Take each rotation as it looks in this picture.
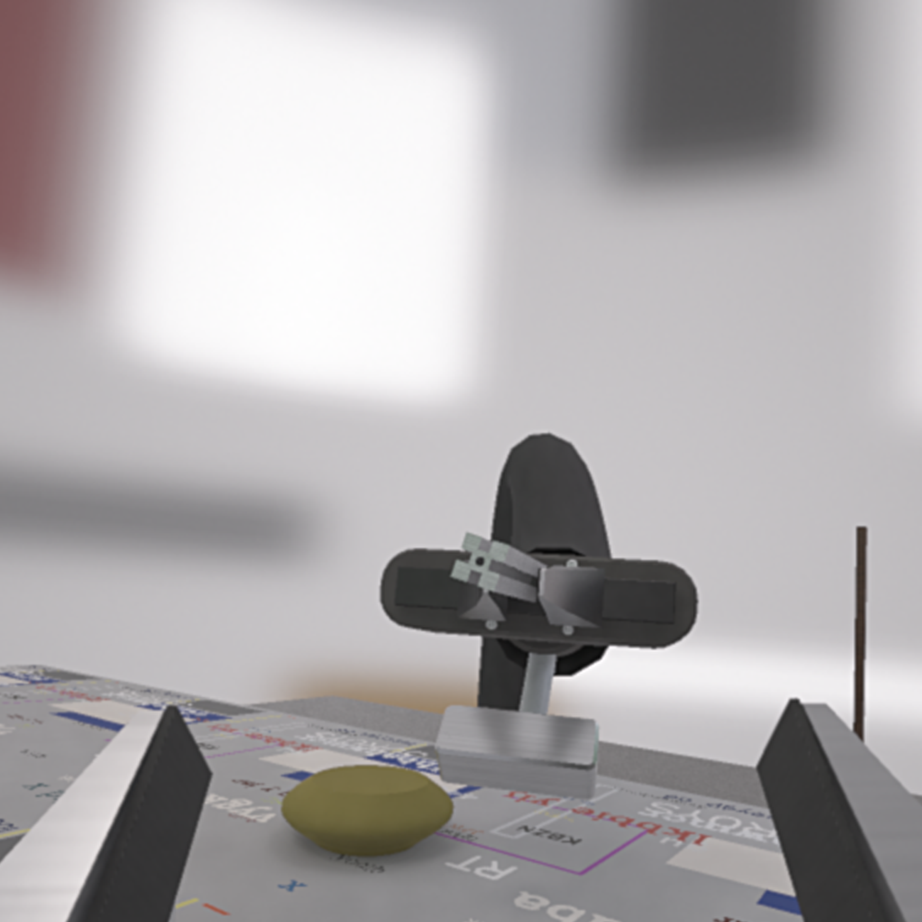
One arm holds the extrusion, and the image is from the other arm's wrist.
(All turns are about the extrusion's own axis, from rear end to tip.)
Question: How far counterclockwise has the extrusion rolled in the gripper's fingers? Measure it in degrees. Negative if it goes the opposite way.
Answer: -15
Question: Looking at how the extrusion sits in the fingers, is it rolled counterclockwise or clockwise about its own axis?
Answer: Clockwise
